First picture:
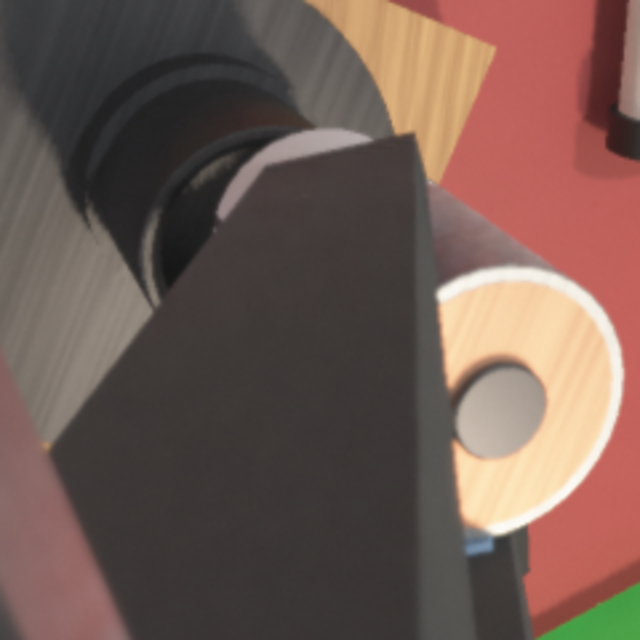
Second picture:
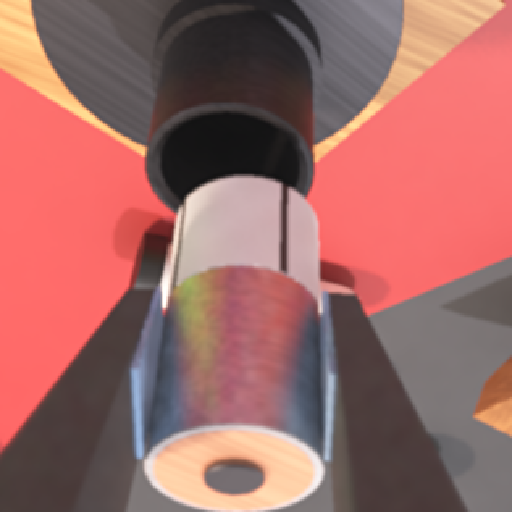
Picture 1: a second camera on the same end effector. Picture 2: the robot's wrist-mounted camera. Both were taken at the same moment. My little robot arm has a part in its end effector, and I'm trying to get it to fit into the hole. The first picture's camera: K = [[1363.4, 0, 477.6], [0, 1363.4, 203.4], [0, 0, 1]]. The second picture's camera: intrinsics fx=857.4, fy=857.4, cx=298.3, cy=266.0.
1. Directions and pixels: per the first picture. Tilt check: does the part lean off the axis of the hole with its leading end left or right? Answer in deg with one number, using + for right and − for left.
0
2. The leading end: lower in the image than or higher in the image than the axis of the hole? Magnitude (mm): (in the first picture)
Higher, 4.8 mm
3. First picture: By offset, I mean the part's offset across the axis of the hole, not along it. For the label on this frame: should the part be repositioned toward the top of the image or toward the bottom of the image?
Bottom
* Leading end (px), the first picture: (319, 234)
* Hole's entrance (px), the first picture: (269, 250)
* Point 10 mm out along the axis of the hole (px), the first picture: (292, 277)
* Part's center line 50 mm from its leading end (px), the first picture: (495, 407)
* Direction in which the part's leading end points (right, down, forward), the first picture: [-0.41, -0.28, 0.87]
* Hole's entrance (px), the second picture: (229, 173)
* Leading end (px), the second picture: (247, 227)
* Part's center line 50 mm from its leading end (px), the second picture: (234, 473)
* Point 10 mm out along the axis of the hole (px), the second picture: (226, 210)
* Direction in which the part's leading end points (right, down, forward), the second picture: [0.00, -0.74, 0.67]
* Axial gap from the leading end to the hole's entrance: 9.6 mm
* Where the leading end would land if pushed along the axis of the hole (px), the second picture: (249, 192)
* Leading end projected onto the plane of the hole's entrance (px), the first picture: (295, 210)
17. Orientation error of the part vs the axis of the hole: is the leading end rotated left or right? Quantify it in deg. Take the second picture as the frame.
0°
